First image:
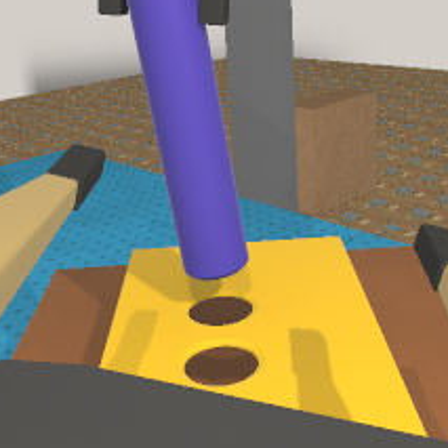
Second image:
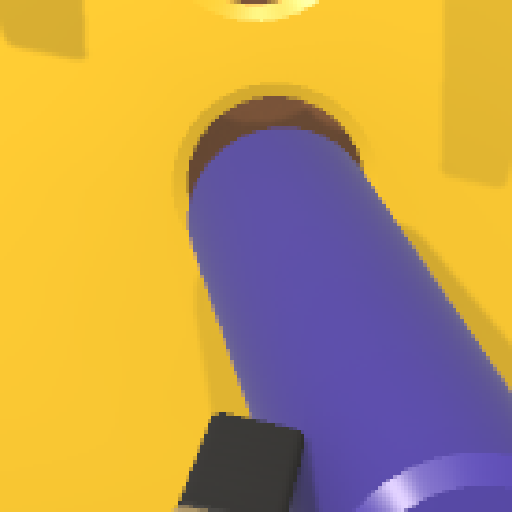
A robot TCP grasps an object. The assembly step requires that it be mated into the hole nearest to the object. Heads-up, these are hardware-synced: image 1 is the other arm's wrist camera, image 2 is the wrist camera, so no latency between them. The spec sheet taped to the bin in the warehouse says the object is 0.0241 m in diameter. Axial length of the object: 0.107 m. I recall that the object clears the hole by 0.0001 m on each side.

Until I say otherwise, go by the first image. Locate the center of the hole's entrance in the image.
[220, 306]
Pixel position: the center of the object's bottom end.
[217, 268]
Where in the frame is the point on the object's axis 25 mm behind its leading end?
[204, 204]
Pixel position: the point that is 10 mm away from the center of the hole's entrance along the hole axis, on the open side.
[218, 282]
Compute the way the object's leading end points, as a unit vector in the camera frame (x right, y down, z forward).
[0.17, 0.95, 0.26]
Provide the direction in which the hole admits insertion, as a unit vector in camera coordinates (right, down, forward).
[0.05, 0.95, 0.30]
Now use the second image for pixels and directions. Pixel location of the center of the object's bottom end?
[279, 214]
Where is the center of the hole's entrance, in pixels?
[276, 185]
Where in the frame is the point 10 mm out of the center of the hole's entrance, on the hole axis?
[278, 204]
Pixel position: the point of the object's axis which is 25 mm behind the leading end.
[309, 275]
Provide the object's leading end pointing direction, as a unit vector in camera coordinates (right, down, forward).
[-0.21, -0.39, 0.90]
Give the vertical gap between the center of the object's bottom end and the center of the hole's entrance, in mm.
15.8 mm
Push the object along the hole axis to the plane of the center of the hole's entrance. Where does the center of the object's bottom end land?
[276, 185]
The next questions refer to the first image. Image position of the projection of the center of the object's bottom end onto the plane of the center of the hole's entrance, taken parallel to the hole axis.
[220, 307]
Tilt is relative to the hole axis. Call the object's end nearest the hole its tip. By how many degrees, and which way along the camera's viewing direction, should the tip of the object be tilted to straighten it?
3° away from the camera
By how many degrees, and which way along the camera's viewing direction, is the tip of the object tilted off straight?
3° toward the camera
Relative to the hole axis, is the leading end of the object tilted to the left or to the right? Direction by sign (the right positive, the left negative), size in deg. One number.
7
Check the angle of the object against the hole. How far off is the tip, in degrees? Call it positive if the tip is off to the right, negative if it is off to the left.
+7°
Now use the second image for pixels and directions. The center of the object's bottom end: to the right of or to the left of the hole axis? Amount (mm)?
0.0 mm
